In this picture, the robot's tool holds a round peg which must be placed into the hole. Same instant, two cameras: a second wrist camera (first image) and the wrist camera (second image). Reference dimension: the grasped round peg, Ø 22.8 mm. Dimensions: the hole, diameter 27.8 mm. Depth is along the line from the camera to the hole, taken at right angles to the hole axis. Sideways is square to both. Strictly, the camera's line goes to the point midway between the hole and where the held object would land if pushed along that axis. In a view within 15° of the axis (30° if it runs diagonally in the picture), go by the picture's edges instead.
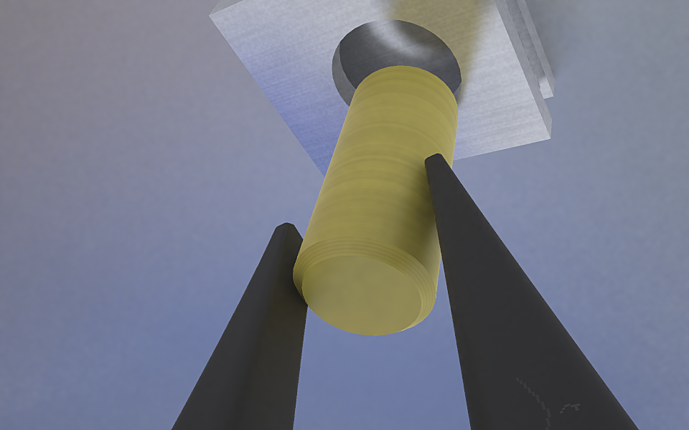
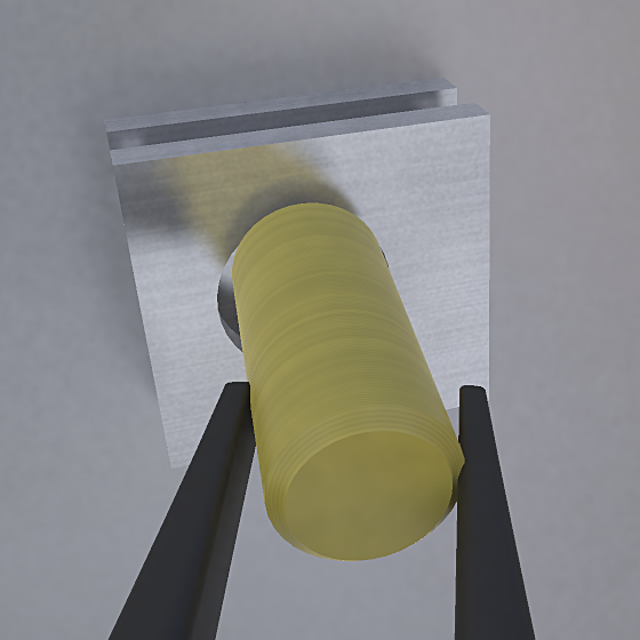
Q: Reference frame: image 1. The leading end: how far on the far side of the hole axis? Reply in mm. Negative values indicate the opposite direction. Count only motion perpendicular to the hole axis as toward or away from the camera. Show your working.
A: Image 1: leading end at [405, 108], hole at [395, 78]
Image 2: leading end at [306, 265], hole at [306, 294]
Let g be the gap along the axis, d the offset away from image 1's camera, and s the offset to the right in image 1
s ≈ 4.0 mm
In image 1 it looks 5.3 mm out along the axis: 0.61 g + 0.79 d - 0.02 s = 5.3
In image 2 it looks -3.9 mm out along the axis: 0.49 g - 0.45 d - 0.74 s = -3.9
Solving: g = 2.5 mm, d = 4.9 mm
=> +4.9
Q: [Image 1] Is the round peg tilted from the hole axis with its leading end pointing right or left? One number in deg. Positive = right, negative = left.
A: -2
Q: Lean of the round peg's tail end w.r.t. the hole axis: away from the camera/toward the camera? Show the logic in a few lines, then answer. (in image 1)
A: If it were straight, the round peg would be seen about 40° from end-on
It's seen about 34° from end-on
Its tail end leans 40 - 34 = 6° toward the camera, so its leading end points away from the camera
=> toward
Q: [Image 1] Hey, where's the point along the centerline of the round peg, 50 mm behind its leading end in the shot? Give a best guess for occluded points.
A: [364, 281]
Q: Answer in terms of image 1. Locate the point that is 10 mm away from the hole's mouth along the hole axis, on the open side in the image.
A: [385, 107]
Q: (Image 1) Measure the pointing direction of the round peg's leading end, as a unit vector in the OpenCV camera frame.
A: [0.20, -0.67, 0.72]
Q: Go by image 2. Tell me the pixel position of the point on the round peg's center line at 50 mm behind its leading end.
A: [364, 478]
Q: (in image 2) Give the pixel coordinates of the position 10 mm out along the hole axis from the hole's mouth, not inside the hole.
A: [320, 323]
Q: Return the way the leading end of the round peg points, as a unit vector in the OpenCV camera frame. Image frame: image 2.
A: [-0.23, -0.54, 0.81]
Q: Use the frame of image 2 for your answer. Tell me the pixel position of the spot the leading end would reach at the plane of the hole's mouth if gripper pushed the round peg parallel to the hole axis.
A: [303, 258]
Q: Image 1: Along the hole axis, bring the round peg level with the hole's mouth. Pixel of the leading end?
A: [407, 101]
